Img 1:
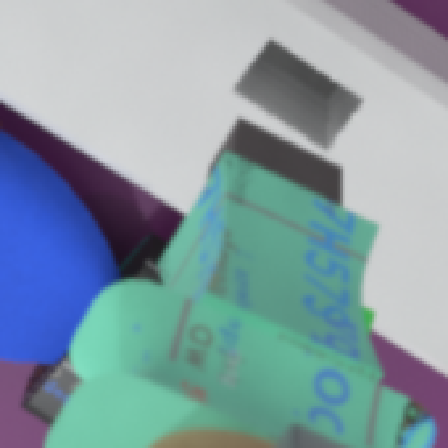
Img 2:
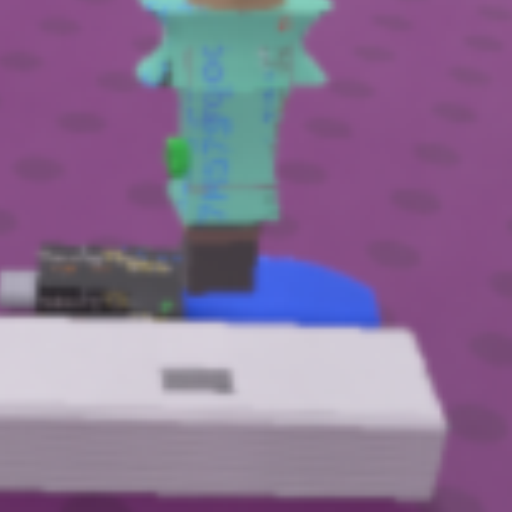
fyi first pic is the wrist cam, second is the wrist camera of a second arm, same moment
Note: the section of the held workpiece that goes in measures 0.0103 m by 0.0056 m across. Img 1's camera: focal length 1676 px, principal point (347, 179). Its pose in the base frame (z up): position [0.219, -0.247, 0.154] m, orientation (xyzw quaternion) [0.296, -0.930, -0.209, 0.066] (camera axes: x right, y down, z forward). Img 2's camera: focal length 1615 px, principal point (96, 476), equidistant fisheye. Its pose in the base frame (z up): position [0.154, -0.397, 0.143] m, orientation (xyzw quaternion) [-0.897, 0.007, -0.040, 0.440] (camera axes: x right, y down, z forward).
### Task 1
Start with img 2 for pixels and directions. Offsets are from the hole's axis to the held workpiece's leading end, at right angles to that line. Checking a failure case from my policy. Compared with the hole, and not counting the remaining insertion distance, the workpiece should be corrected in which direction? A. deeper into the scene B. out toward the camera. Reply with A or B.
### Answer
B
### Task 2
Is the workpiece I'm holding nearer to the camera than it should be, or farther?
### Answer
It's farther than it should be.
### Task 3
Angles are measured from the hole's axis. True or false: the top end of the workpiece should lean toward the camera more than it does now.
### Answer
True
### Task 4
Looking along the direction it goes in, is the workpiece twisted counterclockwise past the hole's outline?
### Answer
Yes.
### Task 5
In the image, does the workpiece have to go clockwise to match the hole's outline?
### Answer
Yes.
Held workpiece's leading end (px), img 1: (276, 165)
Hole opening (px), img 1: (298, 95)
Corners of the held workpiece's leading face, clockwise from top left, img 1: (240, 117), (339, 165), (310, 211), (212, 164)
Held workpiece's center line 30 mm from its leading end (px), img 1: (257, 367)
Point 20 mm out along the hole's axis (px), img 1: (292, 185)
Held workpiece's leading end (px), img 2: (216, 286)
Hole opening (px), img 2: (197, 379)
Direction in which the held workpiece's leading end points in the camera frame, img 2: [-0.03, 0.82, 0.56]
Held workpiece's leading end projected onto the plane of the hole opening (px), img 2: (205, 376)
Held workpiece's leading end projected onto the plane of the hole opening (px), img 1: (282, 94)
